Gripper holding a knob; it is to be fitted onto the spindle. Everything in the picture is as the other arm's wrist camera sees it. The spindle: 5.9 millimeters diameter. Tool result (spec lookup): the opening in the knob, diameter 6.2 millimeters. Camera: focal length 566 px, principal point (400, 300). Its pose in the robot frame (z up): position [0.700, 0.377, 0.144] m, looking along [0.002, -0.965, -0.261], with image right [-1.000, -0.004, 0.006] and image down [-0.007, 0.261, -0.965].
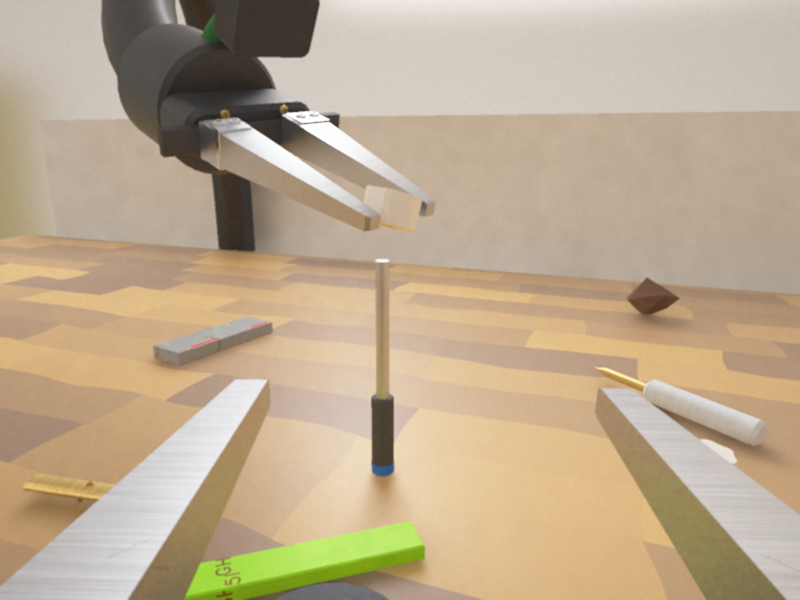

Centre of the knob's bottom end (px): (386, 225)
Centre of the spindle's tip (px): (382, 260)
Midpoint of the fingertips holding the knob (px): (404, 216)
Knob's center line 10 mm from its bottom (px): (391, 201)
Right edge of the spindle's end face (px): (389, 260)
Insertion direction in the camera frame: [-0.01, 0.97, 0.26]
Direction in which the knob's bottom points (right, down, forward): [-0.23, 0.97, 0.05]
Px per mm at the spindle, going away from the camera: 0.5
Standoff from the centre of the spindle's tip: 14.1 mm
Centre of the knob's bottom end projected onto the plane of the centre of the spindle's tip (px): (386, 259)

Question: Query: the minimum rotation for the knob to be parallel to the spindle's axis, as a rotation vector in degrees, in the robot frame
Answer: [-12, 13, 0]

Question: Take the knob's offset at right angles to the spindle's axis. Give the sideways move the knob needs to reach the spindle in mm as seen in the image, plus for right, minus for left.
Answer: -1.6 mm

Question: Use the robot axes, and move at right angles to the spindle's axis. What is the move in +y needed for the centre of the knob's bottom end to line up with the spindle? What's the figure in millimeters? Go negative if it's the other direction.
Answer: 3.2

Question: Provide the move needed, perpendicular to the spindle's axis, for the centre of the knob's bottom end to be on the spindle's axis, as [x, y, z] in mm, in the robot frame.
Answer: [1.5, 3.2, 0.0]

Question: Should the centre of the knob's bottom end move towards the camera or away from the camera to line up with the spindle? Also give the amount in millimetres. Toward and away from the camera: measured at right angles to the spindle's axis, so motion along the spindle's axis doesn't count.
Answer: Towards, 3.1 mm

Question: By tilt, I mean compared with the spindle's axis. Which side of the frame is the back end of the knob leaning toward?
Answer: Right

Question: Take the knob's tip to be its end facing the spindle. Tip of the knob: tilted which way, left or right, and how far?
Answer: 13.2° to the left

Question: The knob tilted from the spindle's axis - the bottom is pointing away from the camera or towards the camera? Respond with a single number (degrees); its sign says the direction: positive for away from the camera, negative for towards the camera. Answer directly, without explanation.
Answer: -11.8

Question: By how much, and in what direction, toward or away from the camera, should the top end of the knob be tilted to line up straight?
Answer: 11.8° toward the camera

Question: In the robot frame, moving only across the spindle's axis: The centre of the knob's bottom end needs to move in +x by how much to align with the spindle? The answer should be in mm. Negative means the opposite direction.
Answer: 1.5
